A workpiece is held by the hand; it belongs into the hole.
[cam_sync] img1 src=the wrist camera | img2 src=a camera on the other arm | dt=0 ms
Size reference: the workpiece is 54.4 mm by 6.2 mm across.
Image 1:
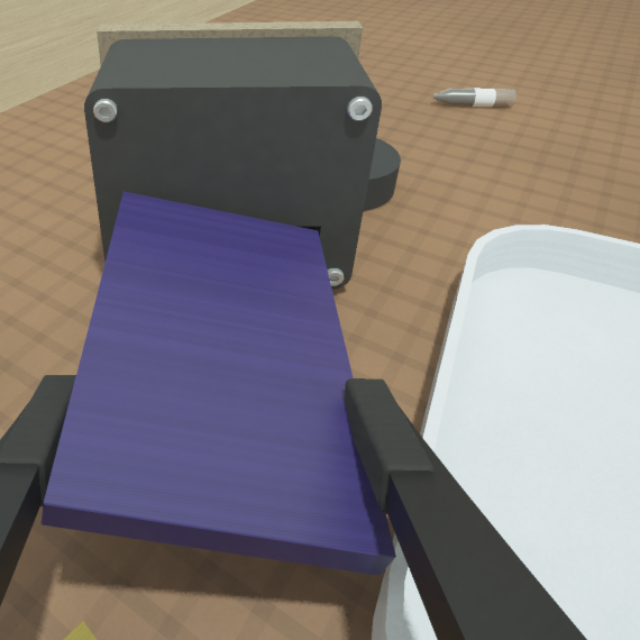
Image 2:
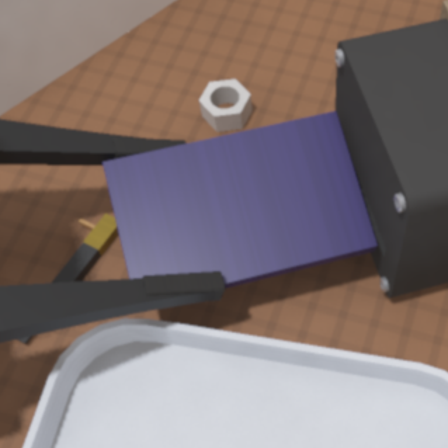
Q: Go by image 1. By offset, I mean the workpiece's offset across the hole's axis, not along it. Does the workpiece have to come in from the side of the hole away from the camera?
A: No

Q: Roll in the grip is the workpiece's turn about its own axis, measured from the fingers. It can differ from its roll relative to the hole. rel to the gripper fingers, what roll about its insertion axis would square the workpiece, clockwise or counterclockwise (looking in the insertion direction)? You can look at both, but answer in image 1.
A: counterclockwise

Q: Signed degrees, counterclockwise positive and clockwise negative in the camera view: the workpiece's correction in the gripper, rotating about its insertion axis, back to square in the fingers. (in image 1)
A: 13°

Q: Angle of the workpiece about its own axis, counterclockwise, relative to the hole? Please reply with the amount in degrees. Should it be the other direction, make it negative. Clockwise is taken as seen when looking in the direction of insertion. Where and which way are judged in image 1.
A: -13

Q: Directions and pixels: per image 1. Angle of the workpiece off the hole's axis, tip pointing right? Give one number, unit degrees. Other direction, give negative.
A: 0

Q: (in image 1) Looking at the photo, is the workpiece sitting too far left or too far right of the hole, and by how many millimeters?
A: Too far left, 1.0 mm

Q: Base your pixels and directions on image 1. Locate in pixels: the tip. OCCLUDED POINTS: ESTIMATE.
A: (219, 220)

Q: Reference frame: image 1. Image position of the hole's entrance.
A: (223, 235)

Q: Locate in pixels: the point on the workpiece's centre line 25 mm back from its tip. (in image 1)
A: (219, 278)

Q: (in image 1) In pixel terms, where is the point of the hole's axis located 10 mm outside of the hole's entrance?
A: (223, 257)

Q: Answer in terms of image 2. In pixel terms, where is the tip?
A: (355, 180)

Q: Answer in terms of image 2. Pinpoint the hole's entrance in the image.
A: (361, 192)

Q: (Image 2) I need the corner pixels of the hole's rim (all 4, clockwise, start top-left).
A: (340, 132), (385, 247), (384, 257), (339, 143)

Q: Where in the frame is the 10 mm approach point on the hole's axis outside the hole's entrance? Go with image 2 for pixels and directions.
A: (336, 198)

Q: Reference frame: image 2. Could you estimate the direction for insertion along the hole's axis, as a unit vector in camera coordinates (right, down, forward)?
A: [0.96, -0.26, 0.13]

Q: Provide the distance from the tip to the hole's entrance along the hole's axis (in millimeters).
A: 2.5

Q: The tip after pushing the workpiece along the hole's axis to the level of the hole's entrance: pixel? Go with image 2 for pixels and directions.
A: (361, 178)

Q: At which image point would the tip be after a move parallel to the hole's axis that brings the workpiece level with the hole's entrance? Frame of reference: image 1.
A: (219, 215)
